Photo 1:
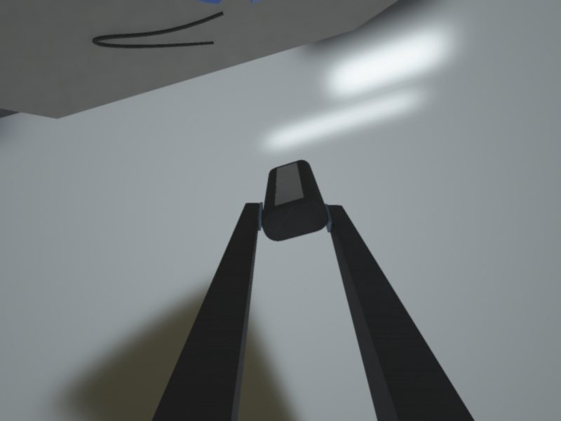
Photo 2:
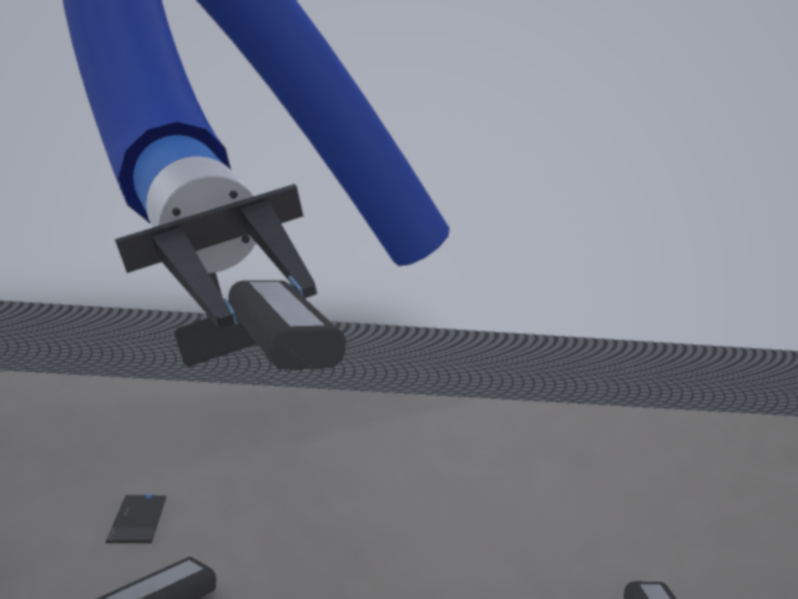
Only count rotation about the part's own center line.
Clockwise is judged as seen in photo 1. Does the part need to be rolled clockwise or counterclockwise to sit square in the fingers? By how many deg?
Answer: Clockwise, 19°
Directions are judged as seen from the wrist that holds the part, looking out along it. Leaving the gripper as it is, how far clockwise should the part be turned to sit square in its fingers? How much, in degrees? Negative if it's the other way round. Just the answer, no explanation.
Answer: 19
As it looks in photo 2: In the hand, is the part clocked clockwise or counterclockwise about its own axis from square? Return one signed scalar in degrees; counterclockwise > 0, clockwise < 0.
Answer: -19
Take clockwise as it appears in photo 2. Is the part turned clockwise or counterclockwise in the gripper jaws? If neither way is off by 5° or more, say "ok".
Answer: Clockwise
